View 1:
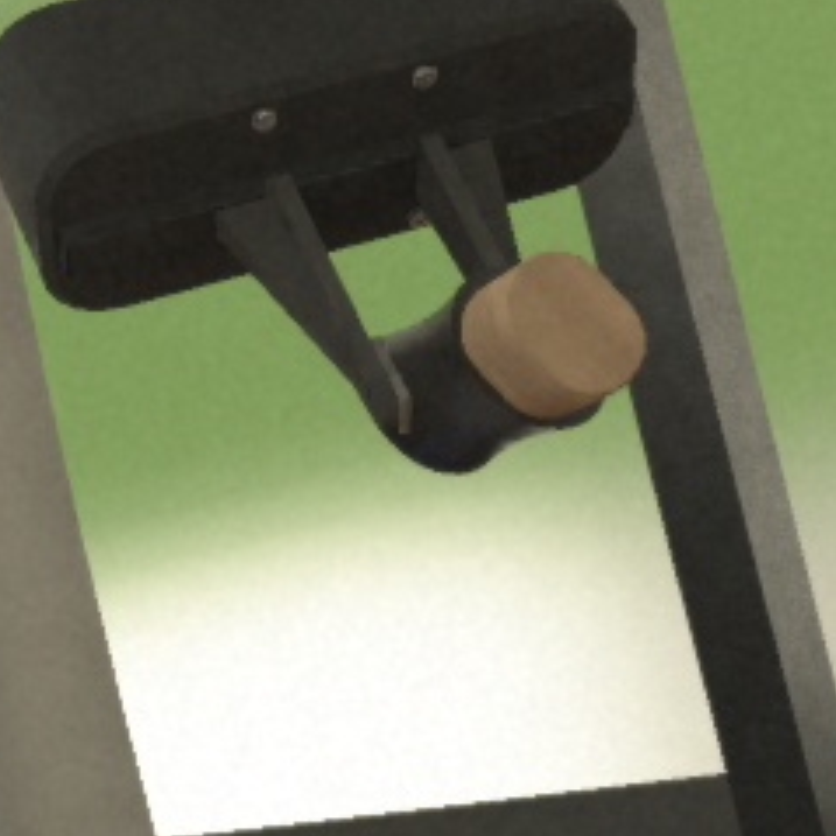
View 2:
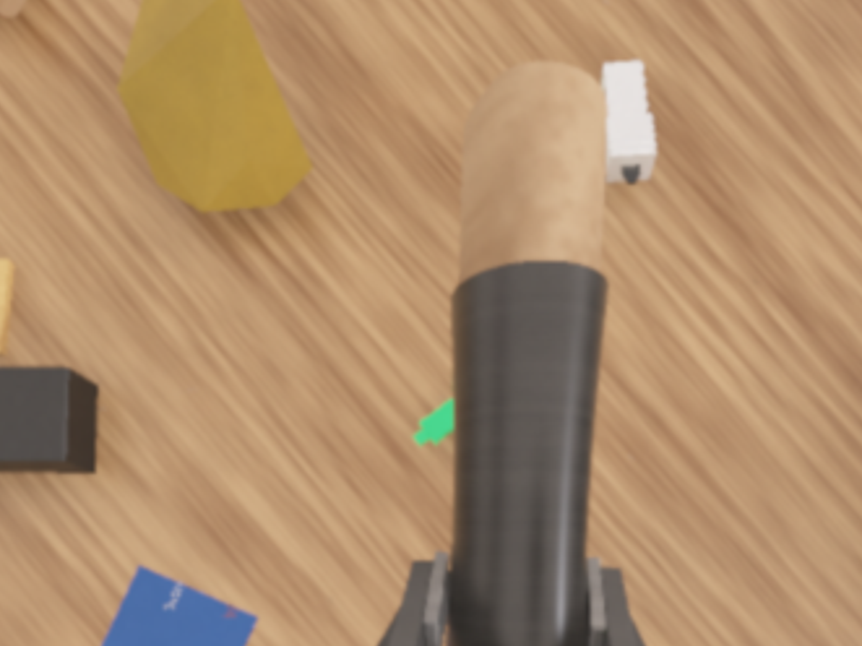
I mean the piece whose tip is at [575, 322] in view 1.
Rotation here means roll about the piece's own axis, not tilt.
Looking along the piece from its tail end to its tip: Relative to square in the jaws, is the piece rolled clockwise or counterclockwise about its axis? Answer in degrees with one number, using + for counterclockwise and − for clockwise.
-27
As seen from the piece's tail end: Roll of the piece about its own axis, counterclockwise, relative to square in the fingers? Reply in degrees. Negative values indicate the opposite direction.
-27
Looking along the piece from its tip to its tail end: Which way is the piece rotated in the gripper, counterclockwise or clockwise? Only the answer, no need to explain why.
counterclockwise
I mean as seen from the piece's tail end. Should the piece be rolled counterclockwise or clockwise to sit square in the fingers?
counterclockwise
